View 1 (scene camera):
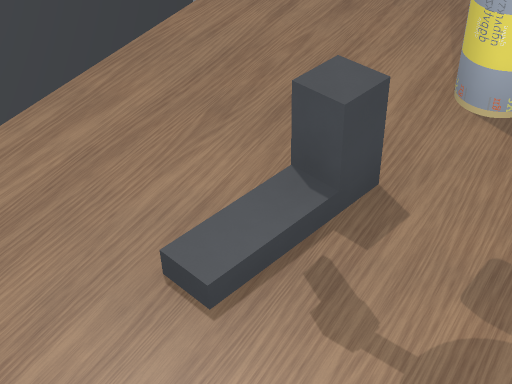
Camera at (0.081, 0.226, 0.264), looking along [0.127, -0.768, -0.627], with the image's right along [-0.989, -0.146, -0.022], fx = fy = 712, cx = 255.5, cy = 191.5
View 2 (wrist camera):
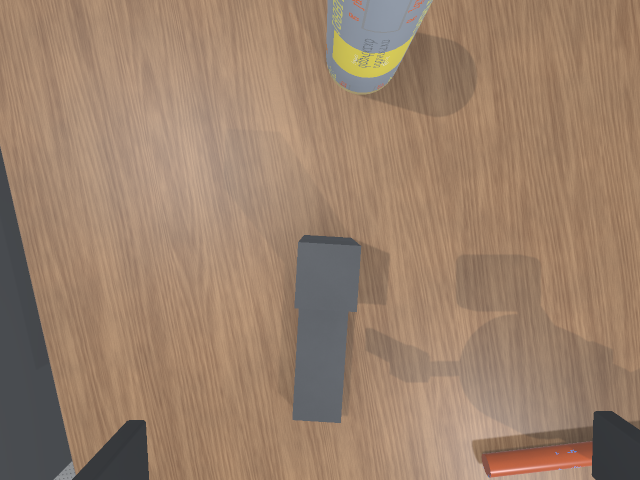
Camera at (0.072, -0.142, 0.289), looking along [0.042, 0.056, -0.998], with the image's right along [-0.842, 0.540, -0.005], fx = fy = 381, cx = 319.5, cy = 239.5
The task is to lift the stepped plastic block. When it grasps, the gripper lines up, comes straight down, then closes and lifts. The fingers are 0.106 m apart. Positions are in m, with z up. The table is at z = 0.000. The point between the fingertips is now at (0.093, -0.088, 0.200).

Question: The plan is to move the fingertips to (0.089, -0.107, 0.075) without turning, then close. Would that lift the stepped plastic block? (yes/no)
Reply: no

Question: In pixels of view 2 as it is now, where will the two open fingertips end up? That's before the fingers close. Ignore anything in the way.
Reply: (236, 283) and (423, 279)

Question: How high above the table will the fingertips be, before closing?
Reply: 0.075 m
